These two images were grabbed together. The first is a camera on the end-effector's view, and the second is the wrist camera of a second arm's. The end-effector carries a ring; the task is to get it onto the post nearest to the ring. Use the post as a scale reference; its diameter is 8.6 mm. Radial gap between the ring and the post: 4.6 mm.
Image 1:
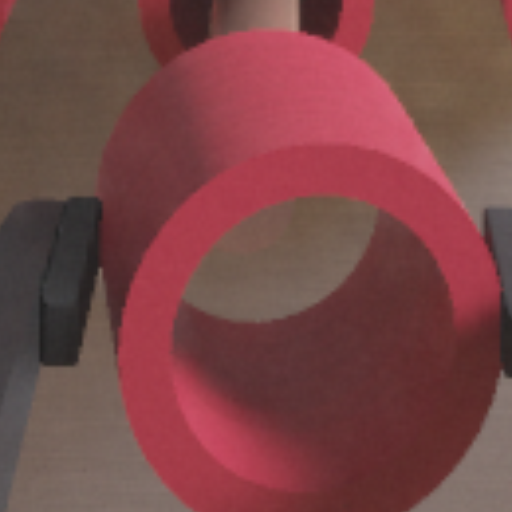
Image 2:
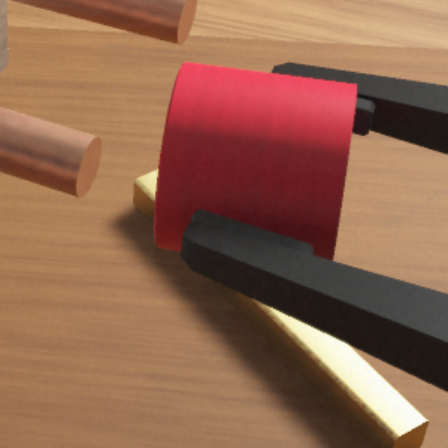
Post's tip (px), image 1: (240, 198)
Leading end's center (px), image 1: (259, 196)
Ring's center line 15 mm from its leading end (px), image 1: (296, 294)
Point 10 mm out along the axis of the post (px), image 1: (235, 260)
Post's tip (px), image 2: (89, 167)
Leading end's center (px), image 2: (171, 154)
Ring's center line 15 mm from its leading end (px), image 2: (290, 173)
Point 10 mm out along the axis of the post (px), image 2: (160, 189)
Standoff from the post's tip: 0.0105 m
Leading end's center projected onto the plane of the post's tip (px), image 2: (95, 131)
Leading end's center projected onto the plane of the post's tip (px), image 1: (263, 136)
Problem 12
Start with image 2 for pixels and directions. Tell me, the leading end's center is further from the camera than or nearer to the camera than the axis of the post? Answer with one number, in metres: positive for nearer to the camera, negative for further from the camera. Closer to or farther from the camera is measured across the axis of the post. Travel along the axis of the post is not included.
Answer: 0.0021
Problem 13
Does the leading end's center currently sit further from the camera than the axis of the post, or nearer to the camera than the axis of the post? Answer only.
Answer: Nearer
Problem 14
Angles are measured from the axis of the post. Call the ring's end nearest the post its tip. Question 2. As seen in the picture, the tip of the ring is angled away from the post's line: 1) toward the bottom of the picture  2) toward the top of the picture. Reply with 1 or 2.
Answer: 1
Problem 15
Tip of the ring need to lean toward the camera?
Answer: No
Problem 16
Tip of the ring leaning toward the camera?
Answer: Yes
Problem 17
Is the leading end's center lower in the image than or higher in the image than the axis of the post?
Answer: Higher
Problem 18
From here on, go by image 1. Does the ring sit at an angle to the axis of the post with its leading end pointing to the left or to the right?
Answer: Left
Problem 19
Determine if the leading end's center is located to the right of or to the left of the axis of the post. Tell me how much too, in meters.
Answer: 0.0015 m right
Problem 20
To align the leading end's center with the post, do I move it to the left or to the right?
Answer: Left
